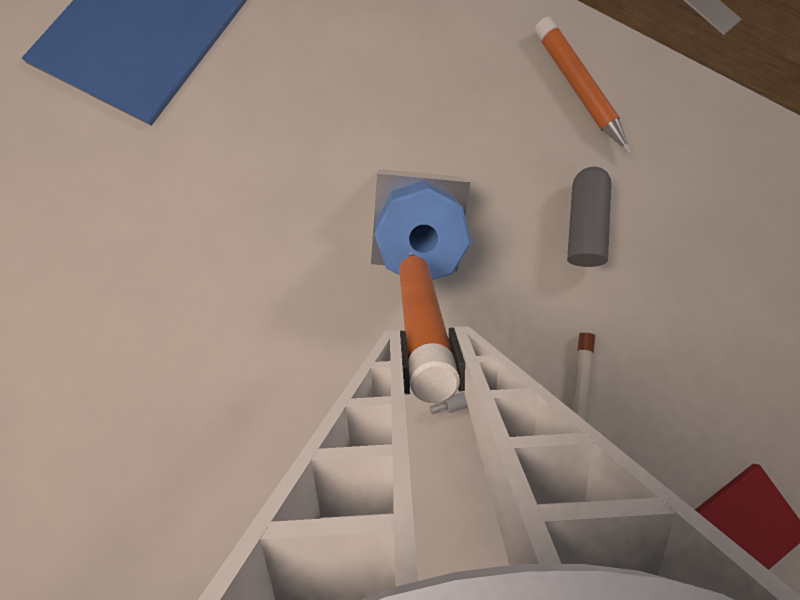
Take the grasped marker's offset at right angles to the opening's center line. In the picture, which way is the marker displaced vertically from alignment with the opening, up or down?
Down
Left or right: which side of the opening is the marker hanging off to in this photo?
left
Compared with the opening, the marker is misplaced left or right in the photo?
Left
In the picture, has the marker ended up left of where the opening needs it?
Yes
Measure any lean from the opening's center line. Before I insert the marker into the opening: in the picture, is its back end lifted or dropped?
Dropped
